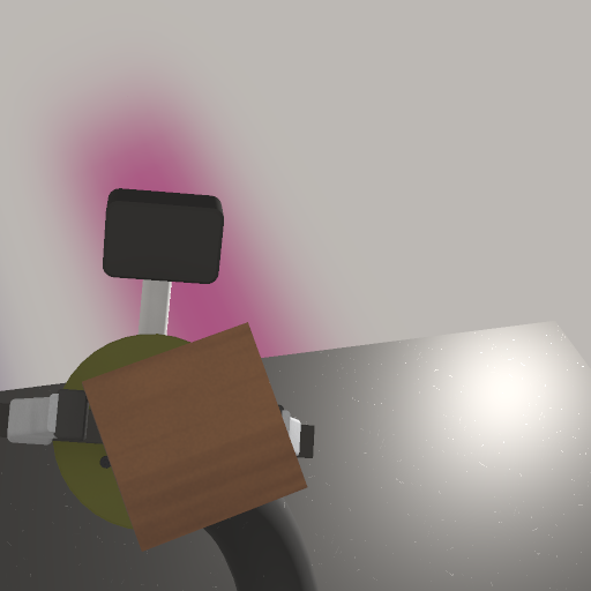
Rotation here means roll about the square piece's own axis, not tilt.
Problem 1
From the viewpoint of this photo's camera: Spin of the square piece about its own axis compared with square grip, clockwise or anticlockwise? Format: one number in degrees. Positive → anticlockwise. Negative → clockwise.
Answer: +24
